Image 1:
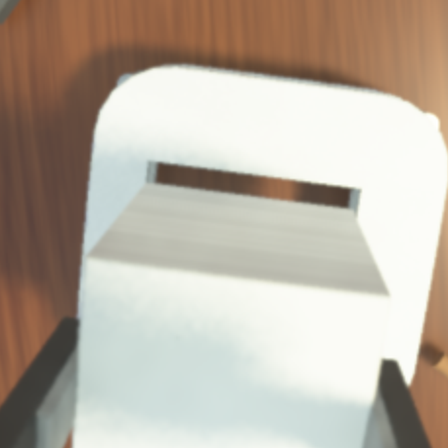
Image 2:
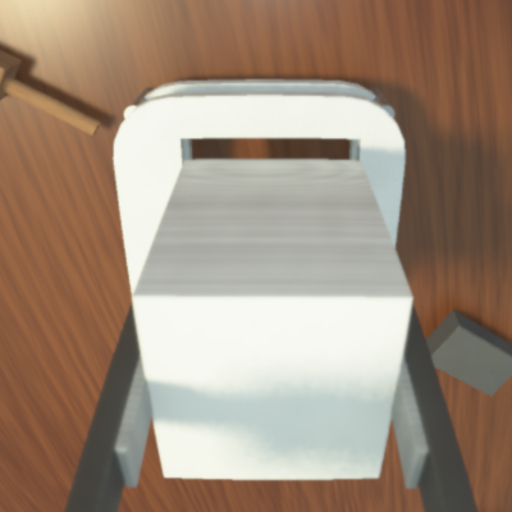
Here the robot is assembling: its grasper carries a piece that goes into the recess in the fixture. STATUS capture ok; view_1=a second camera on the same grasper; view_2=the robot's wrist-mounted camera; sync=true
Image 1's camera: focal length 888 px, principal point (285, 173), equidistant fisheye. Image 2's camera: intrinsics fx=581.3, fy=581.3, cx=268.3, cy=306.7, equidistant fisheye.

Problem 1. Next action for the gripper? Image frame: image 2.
It's lined up and straight, so slide it straight in.
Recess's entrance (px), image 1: (241, 277)
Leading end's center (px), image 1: (236, 294)
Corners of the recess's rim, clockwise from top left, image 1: (148, 160), (362, 188), (330, 386), (127, 360)
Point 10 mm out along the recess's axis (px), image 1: (240, 290)
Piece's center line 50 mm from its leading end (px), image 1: (224, 389)
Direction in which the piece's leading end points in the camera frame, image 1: [-0.01, -0.16, 0.99]
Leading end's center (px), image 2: (272, 236)
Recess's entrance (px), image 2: (270, 218)
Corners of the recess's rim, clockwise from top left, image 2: (180, 138), (360, 138), (348, 290), (191, 289)
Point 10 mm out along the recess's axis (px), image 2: (270, 235)
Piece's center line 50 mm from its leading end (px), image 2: (272, 362)
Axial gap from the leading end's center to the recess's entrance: 12 mm
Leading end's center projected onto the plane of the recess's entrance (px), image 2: (272, 216)
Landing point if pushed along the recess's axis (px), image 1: (238, 279)
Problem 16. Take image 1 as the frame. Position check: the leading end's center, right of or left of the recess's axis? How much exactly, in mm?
Left, 1 mm
